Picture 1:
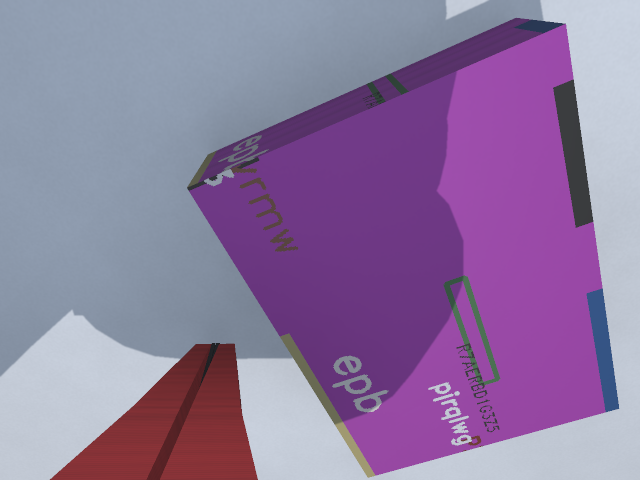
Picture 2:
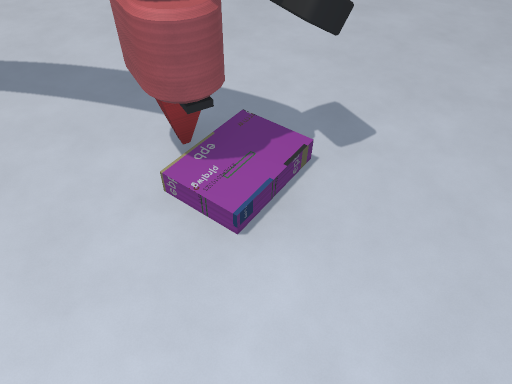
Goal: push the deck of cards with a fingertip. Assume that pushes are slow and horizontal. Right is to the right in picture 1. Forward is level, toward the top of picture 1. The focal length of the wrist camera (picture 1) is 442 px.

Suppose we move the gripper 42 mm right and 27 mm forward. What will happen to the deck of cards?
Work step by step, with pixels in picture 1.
The push goes from [217, 351] to [374, 268].
In picture 1, it goes mostly right.
The center of mass is at [428, 290]. Projected to the push's height, it's at [423, 278].
The push's line passes above the center of mass.
Pushing right, above the center of mass, turns it clockwise.
Answer: It slides, and turns clockwise by about 20° (seen from above).
